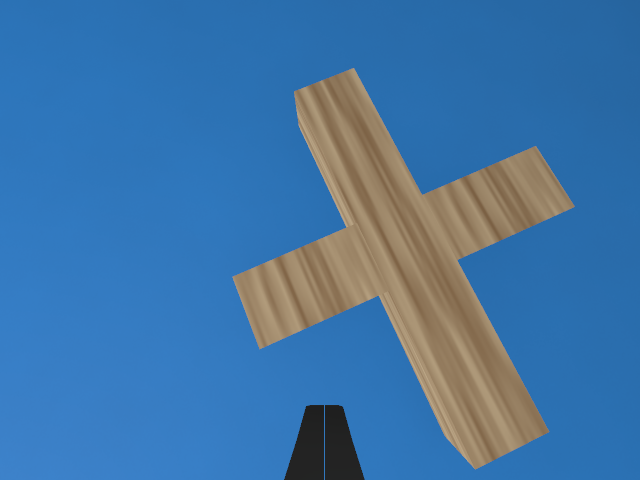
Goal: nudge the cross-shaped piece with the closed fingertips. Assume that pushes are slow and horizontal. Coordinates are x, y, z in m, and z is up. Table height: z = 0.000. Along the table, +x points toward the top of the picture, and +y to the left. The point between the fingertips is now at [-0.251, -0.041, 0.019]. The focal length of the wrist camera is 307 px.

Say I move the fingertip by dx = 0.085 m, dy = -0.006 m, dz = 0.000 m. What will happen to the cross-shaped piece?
It slides, and turns clockwise by about 45° (seen from above).

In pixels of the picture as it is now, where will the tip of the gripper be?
[340, 169]

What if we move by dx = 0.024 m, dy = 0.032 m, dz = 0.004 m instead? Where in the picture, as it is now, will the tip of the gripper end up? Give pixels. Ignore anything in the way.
[227, 337]

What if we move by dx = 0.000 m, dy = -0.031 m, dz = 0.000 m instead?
[421, 412]

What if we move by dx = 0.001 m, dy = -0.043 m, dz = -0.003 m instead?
[453, 407]

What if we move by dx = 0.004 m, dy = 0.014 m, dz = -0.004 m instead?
[283, 395]

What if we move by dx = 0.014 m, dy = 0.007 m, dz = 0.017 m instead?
[298, 377]
